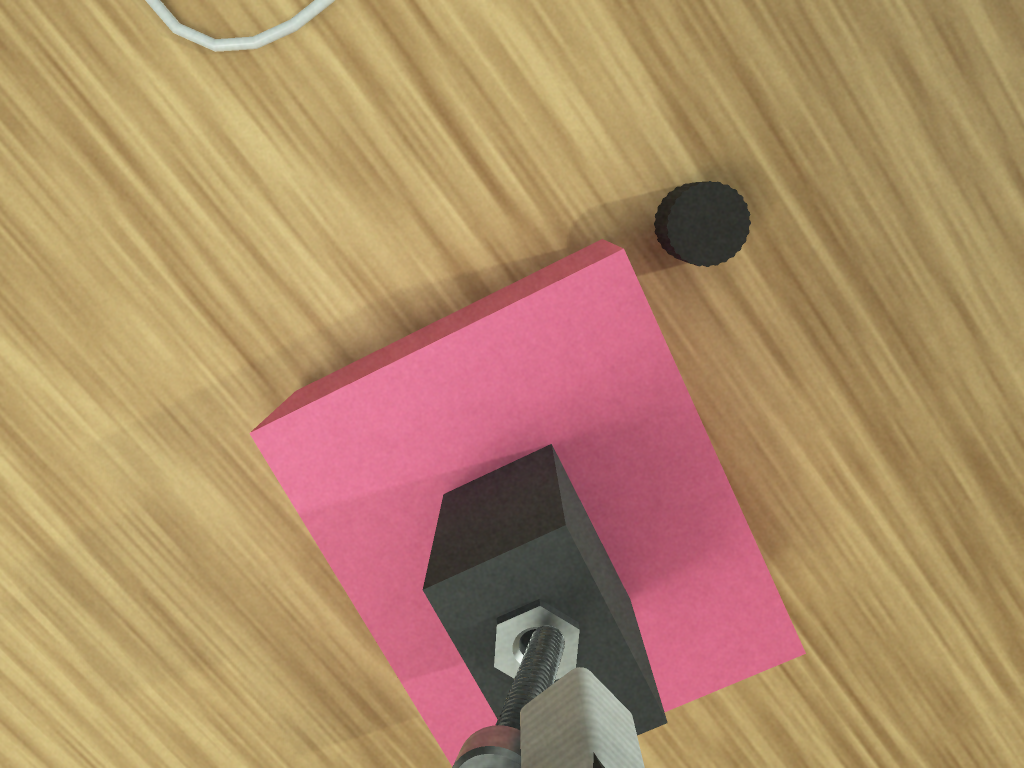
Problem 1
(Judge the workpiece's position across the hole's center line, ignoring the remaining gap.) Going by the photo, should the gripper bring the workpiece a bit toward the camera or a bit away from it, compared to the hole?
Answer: A bit away from the camera, 3.0 mm.
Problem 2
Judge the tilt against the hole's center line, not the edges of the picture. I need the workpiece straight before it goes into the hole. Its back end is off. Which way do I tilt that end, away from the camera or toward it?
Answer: Away from the camera.
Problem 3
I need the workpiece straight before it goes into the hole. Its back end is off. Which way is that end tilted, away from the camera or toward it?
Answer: Toward the camera.
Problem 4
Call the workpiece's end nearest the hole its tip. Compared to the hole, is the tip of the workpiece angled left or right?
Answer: Right.
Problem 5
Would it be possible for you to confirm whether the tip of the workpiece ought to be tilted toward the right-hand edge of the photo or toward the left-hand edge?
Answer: It ought to be tilted toward the left-hand edge.
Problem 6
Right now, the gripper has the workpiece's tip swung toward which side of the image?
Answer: Right
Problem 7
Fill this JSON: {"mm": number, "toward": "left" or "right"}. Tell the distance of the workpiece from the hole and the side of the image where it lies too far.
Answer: {"mm": 2.1, "toward": "right"}
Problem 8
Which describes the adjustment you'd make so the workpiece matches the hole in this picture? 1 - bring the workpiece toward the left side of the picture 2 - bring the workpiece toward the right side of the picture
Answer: 1
